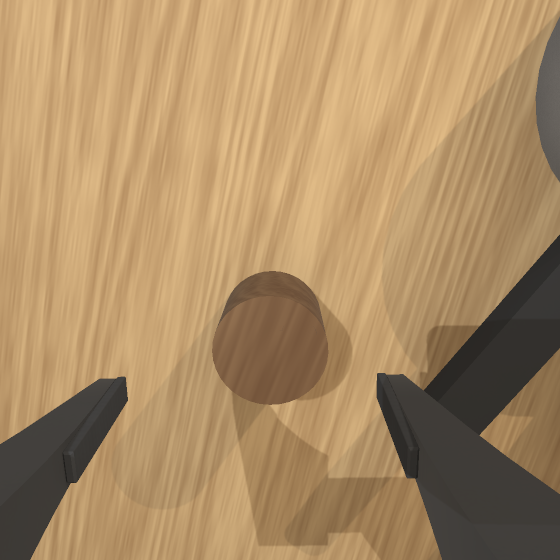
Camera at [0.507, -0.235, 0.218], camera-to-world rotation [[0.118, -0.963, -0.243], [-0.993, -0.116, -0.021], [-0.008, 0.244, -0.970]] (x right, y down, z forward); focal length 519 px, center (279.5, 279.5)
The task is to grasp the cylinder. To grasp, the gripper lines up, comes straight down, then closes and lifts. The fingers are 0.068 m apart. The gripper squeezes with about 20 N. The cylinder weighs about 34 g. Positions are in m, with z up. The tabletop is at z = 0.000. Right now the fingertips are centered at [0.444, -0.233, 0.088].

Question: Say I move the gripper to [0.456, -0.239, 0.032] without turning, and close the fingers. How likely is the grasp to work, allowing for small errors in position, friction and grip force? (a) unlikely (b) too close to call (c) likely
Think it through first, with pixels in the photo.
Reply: Open fingertips: [188, 295] and [371, 292]
Their height above the table: 0.032 m
Way in: clear.
The fingers overlap it by 0.007 m from their tips.
They only catch its edge, so the first finger pushes it aside.
Answer: a
